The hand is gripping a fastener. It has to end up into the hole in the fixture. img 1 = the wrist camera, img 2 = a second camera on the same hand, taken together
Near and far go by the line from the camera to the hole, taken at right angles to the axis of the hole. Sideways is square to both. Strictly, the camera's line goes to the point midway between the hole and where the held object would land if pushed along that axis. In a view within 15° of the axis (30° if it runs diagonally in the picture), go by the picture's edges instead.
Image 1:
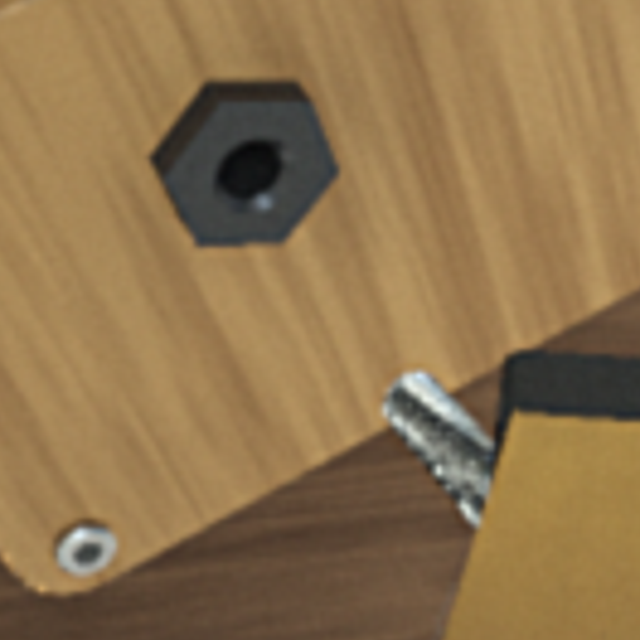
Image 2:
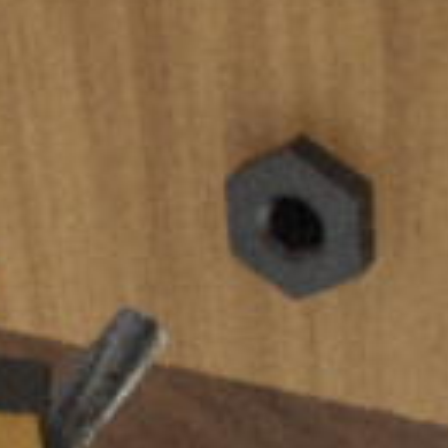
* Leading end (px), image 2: [140, 328]
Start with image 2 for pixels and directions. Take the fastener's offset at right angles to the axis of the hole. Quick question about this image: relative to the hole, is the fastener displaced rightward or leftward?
It's displaced leftward.
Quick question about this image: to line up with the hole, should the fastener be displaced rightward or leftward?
It should be displaced rightward.
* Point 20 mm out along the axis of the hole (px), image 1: [381, 360]
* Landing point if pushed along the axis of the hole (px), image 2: [280, 182]
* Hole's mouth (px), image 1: [254, 175]
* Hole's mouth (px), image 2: [291, 228]
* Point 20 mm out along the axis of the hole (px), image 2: [158, 373]
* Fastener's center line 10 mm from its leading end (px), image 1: [481, 482]
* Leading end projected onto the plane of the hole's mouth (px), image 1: [281, 211]
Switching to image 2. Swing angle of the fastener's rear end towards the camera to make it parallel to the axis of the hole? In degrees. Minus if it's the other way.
+8
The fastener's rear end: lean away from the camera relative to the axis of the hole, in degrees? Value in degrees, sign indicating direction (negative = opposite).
+8
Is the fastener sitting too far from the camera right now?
No
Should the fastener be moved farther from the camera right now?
Yes
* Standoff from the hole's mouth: 20 mm
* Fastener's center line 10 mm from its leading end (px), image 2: [61, 428]
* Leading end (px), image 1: [410, 398]
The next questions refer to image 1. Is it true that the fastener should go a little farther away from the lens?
No
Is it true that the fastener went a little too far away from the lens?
Yes
